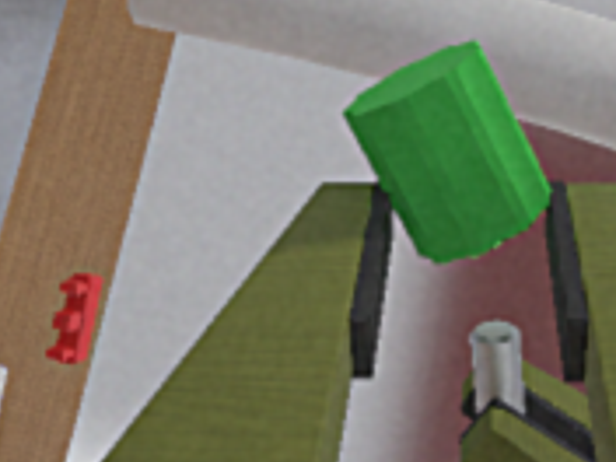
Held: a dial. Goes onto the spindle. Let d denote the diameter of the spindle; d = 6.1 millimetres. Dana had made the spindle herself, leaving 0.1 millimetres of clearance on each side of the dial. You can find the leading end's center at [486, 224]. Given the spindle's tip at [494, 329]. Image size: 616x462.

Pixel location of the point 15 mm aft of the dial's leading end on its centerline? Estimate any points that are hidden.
[434, 121]

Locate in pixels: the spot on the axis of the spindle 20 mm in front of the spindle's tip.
[483, 179]

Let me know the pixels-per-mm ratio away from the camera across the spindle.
3.3

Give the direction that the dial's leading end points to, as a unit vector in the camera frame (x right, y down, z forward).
[0.45, 0.84, 0.30]

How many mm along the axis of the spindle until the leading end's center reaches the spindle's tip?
12.7 mm

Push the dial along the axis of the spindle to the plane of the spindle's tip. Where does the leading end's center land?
[493, 315]

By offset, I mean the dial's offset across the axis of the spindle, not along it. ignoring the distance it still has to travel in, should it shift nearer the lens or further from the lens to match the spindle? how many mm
nearer the lens, 4.1 mm

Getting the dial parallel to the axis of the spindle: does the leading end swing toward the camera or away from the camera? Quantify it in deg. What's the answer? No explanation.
1 degree toward

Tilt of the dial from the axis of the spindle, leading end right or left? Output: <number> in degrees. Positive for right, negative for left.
21

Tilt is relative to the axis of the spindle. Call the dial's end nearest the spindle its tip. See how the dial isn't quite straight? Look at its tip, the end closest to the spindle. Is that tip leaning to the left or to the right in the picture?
Right
